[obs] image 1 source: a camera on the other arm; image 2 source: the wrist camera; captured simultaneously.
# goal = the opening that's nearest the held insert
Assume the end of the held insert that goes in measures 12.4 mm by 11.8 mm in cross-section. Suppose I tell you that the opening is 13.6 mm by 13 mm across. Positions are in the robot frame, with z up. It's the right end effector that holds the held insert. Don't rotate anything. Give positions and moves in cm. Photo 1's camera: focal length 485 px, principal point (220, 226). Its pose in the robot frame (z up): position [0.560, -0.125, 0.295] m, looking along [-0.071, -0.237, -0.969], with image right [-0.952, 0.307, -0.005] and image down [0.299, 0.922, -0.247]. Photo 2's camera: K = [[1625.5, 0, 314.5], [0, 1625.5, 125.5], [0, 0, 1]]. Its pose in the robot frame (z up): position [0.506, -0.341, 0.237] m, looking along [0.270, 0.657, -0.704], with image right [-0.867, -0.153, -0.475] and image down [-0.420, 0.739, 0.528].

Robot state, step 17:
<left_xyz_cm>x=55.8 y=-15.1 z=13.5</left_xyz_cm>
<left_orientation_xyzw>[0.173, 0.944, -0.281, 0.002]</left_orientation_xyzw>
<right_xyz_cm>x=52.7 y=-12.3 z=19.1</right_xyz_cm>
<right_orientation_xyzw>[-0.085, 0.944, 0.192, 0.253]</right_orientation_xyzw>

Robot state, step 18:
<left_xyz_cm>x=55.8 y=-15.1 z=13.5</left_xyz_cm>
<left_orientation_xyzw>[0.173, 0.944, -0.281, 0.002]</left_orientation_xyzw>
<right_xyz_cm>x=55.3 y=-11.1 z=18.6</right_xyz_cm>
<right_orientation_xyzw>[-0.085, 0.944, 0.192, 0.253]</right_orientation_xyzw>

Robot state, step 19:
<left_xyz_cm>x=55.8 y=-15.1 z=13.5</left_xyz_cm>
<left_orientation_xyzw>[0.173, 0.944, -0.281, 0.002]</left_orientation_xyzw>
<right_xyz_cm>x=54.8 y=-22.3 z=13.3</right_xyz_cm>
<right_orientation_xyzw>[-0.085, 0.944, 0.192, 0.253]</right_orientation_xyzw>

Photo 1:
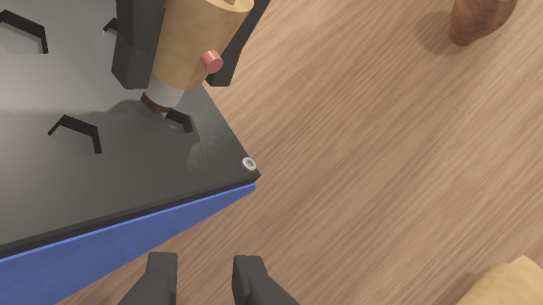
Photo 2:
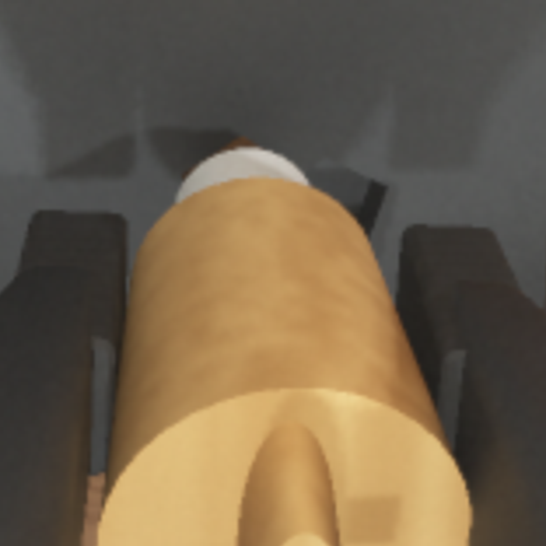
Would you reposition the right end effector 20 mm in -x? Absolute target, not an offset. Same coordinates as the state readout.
x=52.8 y=-22.3 z=13.3

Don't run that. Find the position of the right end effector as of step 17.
x=52.7 y=-12.3 z=19.1
